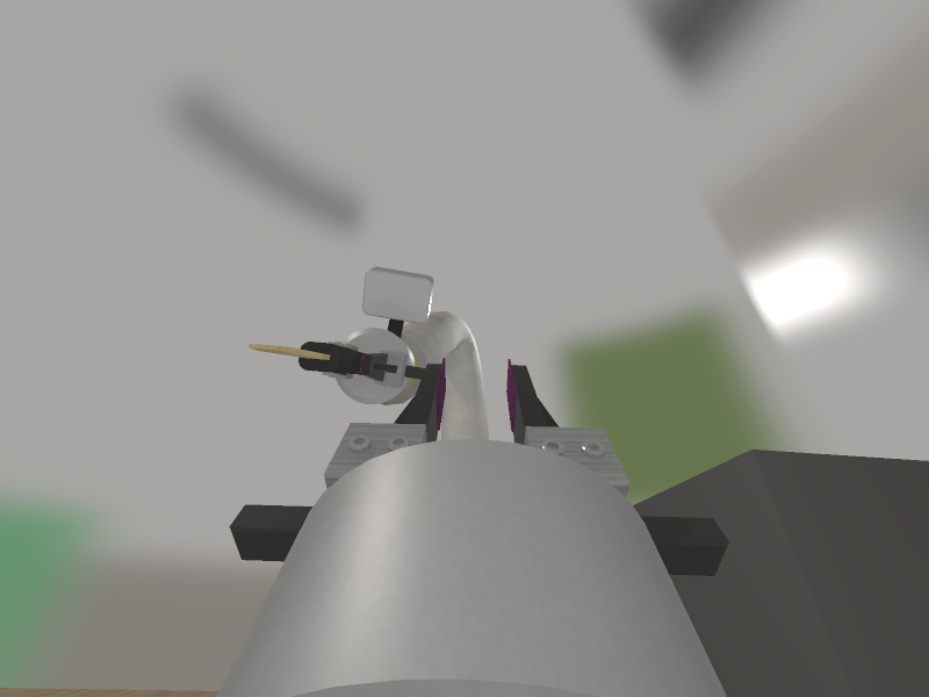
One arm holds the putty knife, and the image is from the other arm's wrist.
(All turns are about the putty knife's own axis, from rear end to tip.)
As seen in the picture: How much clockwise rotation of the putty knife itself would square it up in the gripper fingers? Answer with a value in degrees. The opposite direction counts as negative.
4

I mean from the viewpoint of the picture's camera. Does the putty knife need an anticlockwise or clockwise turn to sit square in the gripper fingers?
Clockwise

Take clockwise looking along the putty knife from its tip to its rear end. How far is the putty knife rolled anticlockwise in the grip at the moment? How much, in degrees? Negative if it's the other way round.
4
